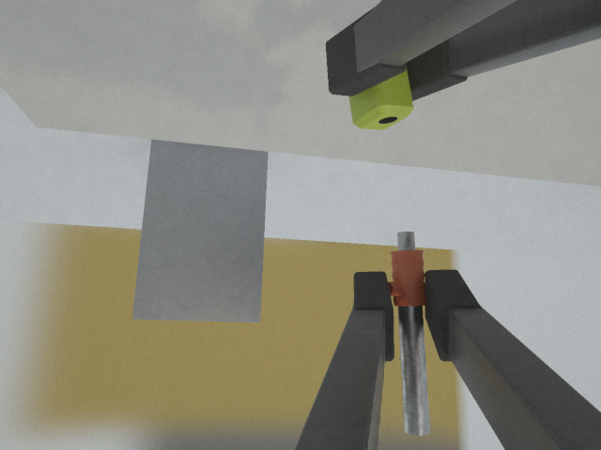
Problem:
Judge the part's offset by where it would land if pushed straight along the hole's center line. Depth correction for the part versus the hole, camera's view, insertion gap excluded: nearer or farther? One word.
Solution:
nearer
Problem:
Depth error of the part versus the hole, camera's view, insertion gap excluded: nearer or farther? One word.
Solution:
farther
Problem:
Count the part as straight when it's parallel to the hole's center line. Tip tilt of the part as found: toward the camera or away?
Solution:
As found, the tip is tilted 3.6° away from the camera.
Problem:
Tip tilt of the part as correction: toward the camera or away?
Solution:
As correction, the tip should be tilted 3.6° toward the camera.
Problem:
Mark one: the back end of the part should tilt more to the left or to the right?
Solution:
right
